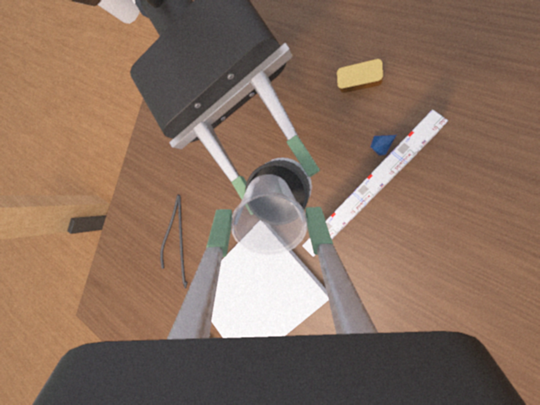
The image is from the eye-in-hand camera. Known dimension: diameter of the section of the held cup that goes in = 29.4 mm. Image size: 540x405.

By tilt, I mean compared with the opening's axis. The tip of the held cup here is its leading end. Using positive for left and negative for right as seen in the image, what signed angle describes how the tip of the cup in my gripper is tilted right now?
14.3°
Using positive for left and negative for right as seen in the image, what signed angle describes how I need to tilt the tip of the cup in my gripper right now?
-14.3°
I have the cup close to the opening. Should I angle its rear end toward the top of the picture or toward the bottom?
Top
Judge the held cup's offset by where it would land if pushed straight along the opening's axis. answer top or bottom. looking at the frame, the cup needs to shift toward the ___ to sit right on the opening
bottom
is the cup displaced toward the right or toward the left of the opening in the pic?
toward the left
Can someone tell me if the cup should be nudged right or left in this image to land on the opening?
It should be nudged right.
